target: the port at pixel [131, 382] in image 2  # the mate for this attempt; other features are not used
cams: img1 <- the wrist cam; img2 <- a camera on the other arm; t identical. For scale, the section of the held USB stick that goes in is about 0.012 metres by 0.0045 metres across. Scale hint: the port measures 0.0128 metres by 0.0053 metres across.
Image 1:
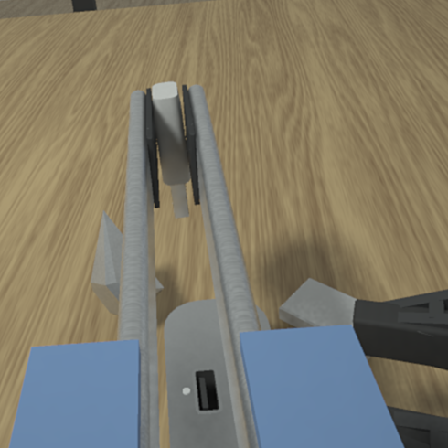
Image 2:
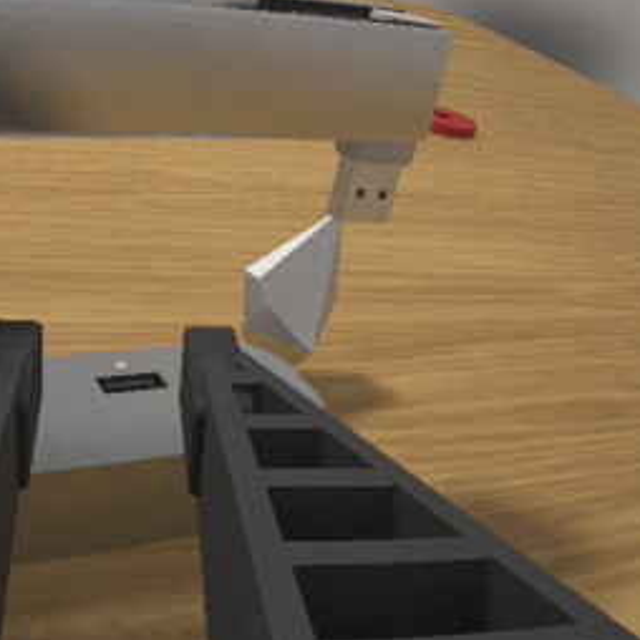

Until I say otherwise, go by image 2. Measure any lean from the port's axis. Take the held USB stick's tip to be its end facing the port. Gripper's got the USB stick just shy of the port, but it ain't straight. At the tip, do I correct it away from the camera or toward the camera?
Away

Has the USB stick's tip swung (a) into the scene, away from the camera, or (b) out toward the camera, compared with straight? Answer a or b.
b

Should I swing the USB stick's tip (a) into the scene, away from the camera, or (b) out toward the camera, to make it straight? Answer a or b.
a

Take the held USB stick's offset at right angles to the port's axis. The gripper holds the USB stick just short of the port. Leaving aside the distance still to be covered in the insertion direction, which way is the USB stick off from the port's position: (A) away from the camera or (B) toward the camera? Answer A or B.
A

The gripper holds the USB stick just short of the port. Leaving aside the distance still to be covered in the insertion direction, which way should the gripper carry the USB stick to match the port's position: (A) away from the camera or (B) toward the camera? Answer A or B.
B

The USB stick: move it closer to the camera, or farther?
Closer

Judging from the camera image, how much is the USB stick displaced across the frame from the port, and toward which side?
33 mm toward the right

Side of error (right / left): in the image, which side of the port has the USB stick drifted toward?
Right
